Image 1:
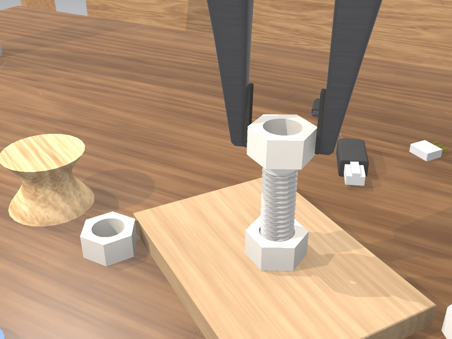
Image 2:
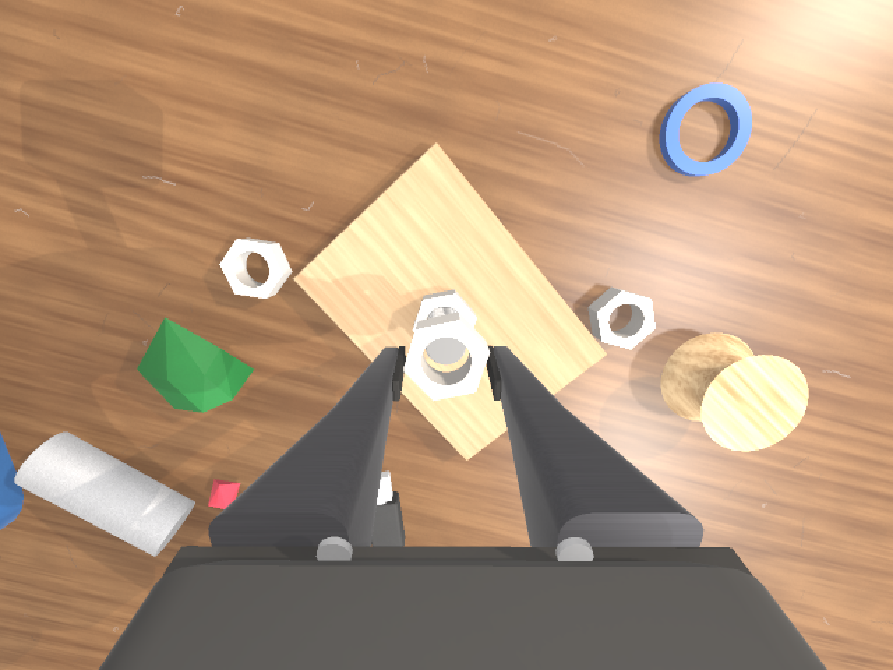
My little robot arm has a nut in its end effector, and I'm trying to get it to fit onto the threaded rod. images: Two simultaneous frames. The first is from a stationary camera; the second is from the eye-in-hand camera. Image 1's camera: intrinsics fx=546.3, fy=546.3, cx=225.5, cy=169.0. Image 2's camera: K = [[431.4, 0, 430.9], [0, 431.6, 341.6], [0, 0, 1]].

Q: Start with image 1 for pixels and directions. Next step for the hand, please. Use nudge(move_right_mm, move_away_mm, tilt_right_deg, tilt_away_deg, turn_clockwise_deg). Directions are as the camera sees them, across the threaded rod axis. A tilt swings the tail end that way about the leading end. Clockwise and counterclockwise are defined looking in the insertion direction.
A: nudge(0.0, -0.1, -1, 0, 0)
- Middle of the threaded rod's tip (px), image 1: x=280, y=166
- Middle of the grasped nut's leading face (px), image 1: x=280, y=155
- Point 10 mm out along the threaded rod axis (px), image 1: x=281, y=145
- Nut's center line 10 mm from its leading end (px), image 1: x=282, y=134
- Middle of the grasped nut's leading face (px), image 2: x=446, y=349
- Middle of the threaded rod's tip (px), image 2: x=445, y=345
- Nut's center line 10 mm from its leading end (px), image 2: x=446, y=358
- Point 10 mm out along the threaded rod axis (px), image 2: x=446, y=353
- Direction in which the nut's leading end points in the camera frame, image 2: [0.03, -0.26, 0.96]
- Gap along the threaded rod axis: 5 mm
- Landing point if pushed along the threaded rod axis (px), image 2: x=445, y=345
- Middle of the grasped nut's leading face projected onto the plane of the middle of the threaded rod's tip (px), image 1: x=280, y=166
